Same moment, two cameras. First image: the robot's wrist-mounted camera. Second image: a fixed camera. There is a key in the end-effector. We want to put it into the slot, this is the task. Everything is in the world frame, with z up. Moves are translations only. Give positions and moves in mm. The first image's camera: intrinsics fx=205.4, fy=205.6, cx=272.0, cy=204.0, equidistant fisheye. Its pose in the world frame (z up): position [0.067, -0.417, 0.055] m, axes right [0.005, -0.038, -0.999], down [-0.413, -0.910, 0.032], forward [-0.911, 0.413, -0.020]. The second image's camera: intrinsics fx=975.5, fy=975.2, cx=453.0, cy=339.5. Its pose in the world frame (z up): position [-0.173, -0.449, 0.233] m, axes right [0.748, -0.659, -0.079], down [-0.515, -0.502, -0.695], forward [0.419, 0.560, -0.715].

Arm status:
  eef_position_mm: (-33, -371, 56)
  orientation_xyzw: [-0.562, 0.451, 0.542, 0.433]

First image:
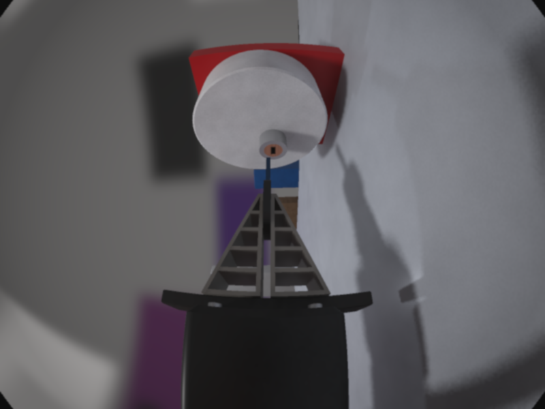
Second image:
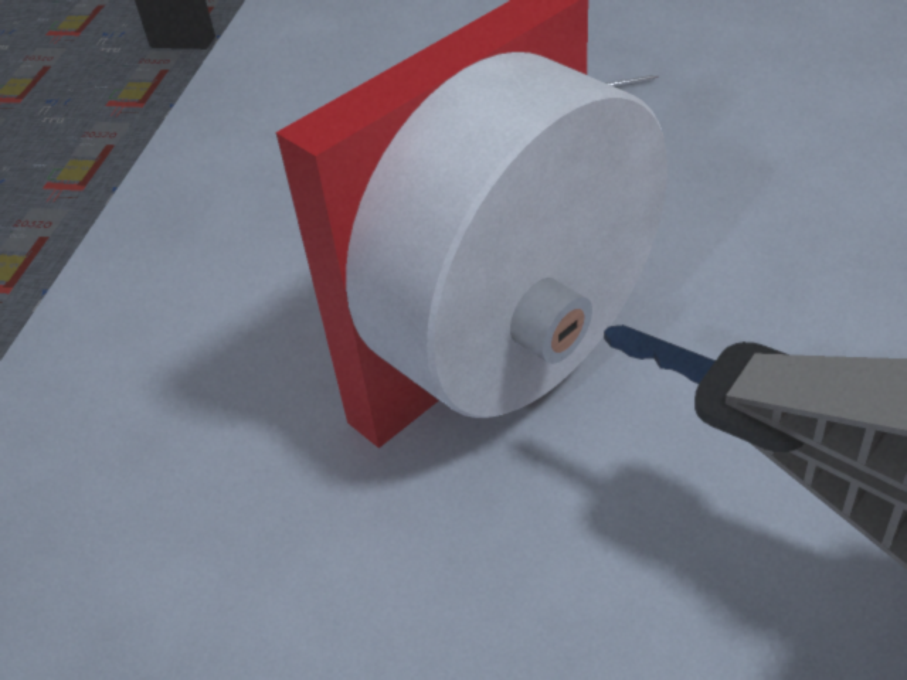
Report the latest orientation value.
[-0.562, 0.451, 0.542, 0.433]
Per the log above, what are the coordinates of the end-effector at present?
(-33, -371, 56)
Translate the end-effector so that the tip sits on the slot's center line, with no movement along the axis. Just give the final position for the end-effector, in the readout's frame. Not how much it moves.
(-36, -371, 52)
